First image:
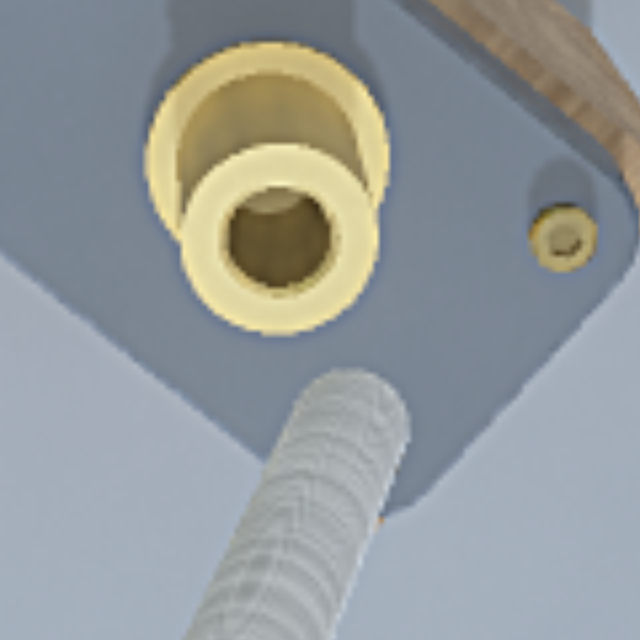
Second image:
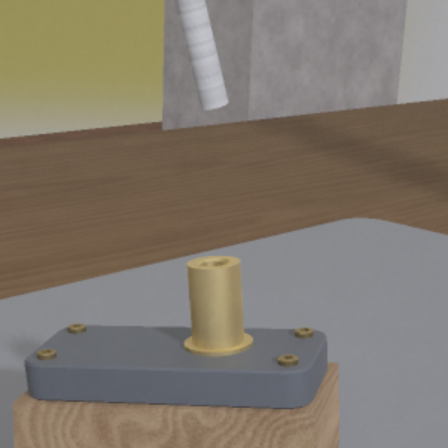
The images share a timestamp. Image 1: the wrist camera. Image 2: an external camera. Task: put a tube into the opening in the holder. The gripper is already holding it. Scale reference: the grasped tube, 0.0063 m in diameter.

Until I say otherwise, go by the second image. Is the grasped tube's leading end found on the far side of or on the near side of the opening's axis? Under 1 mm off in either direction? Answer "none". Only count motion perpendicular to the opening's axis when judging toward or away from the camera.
none
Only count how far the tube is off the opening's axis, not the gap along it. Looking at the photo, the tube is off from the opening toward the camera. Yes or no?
No
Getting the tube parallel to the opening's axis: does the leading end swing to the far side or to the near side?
near side
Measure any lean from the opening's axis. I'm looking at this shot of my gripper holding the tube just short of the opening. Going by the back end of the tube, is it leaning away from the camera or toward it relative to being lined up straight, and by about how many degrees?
Toward the camera, 4.6°
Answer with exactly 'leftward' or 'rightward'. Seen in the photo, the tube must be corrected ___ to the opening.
leftward
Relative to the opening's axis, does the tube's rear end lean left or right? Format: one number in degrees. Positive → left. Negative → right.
10.2
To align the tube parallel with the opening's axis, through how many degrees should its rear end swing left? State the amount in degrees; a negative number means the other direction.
-10.2
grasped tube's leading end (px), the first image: [350, 425]
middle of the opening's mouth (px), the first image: [279, 239]
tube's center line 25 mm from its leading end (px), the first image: [278, 592]
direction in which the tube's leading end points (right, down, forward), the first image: [0.24, -0.33, 0.91]
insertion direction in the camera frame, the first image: [0.04, -0.34, 0.94]
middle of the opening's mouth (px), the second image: [213, 262]
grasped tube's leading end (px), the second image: [214, 105]
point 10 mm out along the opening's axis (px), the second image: [210, 219]
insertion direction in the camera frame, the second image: [0.06, 0.92, 0.39]
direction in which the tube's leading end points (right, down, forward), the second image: [0.24, 0.86, 0.46]
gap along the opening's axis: 34.7 mm
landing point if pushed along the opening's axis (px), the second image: [223, 261]
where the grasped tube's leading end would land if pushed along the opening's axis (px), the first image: [317, 245]
